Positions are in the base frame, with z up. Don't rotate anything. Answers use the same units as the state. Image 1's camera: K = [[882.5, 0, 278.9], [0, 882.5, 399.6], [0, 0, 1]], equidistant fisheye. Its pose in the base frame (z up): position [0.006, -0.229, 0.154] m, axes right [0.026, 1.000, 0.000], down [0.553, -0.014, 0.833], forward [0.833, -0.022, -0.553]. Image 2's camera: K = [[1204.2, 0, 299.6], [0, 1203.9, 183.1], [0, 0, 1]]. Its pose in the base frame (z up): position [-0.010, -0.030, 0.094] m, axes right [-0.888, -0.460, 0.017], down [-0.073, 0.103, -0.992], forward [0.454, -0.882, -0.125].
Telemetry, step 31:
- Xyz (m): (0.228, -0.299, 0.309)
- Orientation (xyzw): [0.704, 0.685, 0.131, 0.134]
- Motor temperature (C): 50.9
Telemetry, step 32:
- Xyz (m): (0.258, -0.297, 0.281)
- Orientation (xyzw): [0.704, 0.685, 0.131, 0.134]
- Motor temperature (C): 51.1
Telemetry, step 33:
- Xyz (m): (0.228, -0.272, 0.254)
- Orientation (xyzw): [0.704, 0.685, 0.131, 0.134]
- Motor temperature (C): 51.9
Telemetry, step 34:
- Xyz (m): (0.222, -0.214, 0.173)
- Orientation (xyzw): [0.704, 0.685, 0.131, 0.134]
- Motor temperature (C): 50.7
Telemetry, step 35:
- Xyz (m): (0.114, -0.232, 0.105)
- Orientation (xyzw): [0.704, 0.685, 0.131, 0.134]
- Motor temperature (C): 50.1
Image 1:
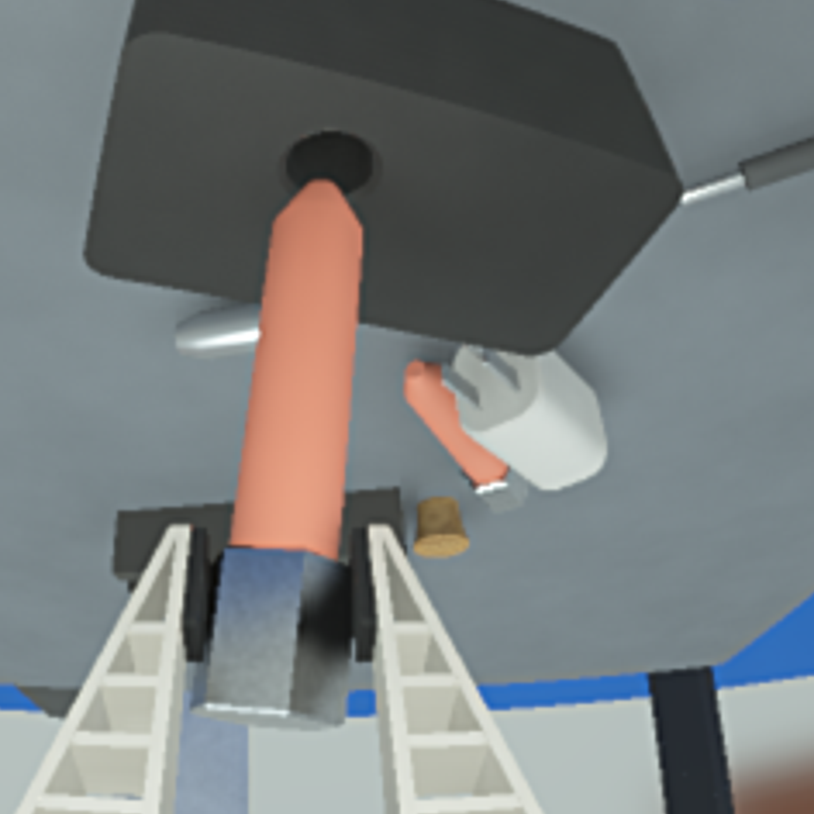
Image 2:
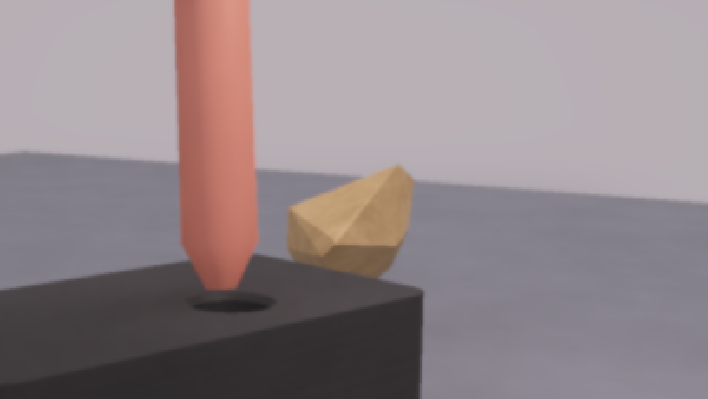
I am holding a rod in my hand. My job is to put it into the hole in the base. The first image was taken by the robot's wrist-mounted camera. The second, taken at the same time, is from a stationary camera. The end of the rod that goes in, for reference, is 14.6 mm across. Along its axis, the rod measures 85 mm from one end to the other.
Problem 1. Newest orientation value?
[0.704, 0.685, 0.131, 0.134]
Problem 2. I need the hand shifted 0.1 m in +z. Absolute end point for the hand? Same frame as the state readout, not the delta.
(0.114, -0.232, 0.205)
